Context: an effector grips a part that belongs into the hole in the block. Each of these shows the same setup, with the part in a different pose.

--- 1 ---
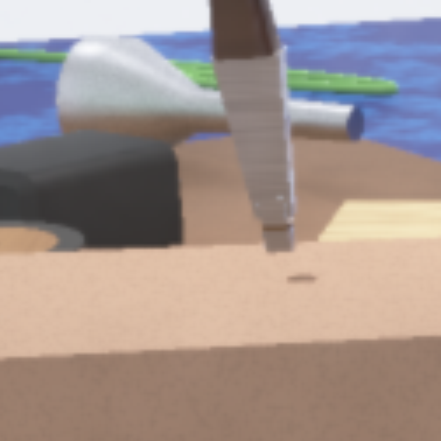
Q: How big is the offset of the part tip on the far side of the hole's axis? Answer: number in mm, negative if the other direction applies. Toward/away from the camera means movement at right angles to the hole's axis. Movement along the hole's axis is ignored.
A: -25.7

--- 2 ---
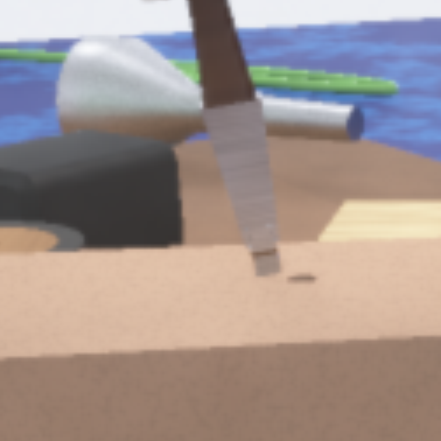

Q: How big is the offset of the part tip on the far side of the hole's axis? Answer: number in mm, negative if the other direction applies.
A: 2.7

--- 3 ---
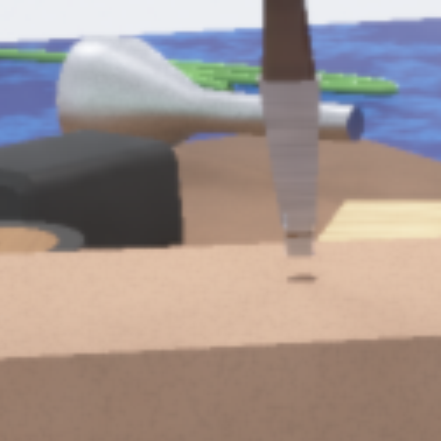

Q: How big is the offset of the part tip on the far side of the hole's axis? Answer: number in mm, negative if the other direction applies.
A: 0.0

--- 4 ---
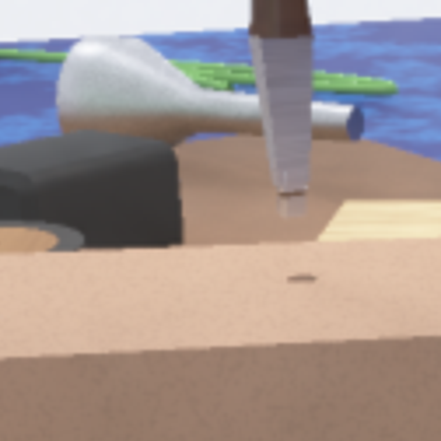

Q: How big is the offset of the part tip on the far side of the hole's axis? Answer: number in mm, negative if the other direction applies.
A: 3.5
